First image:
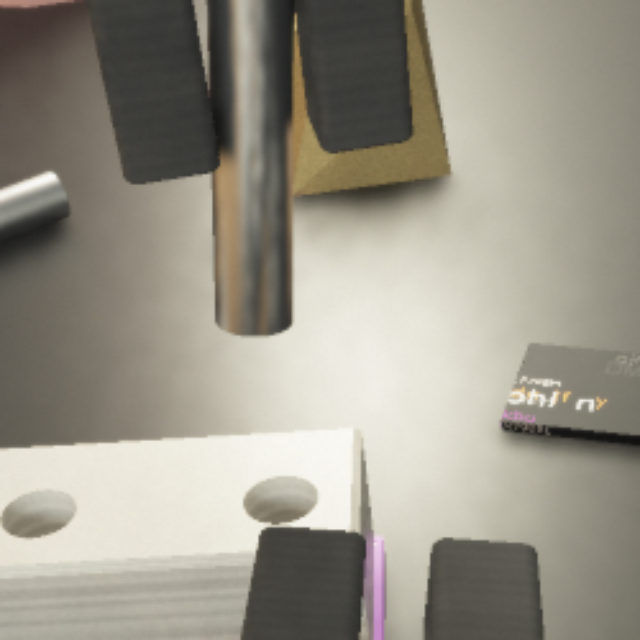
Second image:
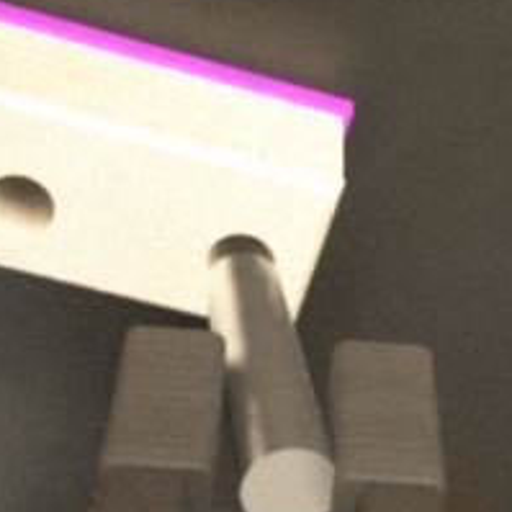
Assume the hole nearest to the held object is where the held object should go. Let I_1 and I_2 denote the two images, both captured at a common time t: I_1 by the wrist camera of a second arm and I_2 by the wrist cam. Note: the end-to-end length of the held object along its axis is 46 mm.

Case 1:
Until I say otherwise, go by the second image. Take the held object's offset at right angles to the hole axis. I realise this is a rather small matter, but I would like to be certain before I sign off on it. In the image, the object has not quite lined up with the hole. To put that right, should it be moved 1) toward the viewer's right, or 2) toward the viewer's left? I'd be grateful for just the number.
2

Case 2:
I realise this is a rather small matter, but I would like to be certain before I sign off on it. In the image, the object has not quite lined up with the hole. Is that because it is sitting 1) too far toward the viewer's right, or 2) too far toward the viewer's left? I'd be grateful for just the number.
1

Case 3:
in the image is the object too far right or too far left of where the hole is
too far right

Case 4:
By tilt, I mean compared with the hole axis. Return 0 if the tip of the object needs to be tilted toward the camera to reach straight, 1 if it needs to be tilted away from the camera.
0

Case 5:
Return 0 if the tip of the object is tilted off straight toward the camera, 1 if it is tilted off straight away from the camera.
1

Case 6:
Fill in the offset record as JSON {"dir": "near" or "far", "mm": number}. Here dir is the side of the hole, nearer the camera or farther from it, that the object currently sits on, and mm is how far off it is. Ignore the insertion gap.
{"dir": "near", "mm": 10.1}

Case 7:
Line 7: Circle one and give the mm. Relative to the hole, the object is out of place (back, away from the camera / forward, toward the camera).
Forward, toward the camera, 10.1 mm

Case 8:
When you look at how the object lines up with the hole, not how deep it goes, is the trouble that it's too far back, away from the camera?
No

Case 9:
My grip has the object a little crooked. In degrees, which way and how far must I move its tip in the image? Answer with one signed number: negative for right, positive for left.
-8°

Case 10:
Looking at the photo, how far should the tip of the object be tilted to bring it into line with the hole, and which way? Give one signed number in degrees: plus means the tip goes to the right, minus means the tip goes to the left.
8°

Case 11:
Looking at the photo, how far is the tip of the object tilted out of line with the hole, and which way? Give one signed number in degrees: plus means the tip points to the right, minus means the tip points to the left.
-8°
